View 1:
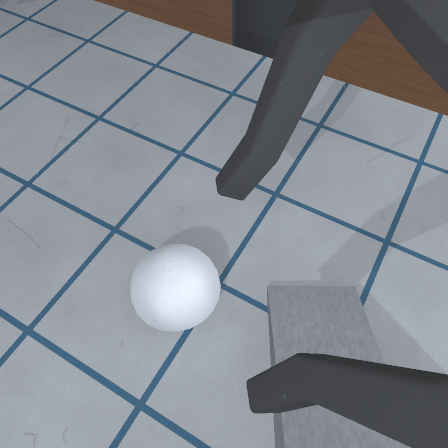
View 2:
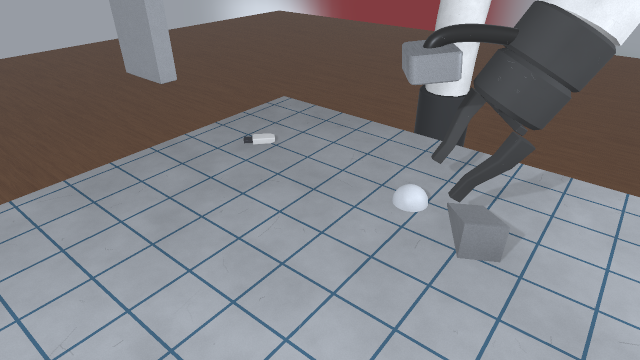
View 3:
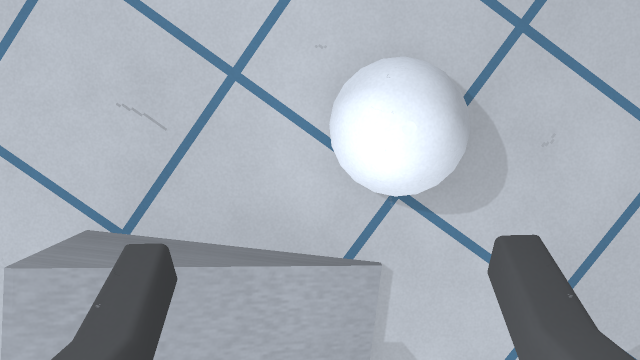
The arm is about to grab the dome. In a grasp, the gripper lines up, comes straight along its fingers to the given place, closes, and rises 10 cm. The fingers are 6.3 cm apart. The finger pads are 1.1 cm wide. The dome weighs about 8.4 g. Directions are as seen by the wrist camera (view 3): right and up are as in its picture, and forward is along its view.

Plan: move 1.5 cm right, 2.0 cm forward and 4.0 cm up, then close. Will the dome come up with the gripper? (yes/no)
no
